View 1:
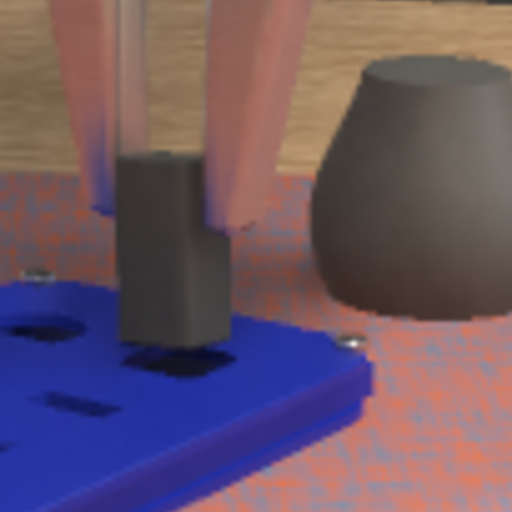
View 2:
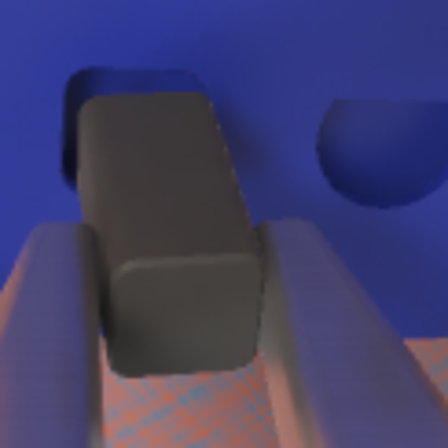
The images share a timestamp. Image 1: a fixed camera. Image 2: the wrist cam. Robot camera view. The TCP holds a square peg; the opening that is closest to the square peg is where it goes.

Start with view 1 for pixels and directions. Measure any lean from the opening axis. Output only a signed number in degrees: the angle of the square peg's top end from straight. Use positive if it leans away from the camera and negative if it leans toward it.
8.9
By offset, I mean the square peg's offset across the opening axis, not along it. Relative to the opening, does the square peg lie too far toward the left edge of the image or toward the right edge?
It lies too far toward the left edge.
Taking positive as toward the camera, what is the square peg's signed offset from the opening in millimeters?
-0.9 mm
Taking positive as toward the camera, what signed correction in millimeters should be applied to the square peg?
+0.9 mm
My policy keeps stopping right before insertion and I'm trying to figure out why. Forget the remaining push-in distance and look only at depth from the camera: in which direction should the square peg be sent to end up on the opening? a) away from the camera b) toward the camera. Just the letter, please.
b
